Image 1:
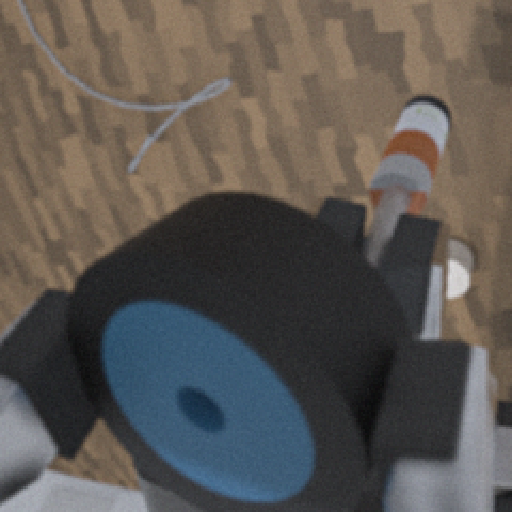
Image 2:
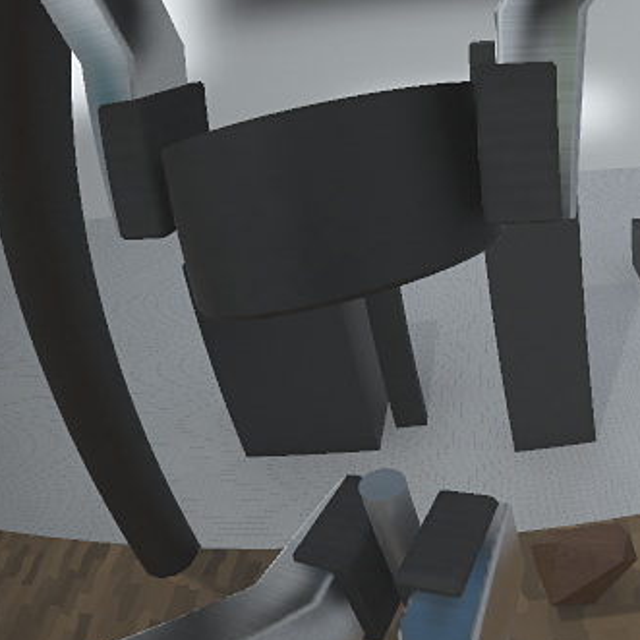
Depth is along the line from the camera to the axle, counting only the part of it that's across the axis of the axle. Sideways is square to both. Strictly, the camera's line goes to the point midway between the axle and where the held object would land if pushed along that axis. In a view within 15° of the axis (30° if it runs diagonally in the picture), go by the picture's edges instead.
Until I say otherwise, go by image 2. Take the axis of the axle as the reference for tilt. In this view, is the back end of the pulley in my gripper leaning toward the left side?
Yes

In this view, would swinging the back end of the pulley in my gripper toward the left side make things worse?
Yes

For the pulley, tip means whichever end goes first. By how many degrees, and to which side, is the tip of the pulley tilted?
3.7° to the right

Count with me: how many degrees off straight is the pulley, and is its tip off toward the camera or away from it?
11.3 degrees, toward the camera.

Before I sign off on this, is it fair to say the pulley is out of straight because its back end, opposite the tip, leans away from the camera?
Yes

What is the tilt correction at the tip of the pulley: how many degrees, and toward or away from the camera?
11.3° away from the camera

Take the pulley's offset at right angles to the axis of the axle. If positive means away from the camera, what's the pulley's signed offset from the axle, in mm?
+18 mm

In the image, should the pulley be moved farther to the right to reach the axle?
No

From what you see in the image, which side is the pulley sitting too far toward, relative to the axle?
The right
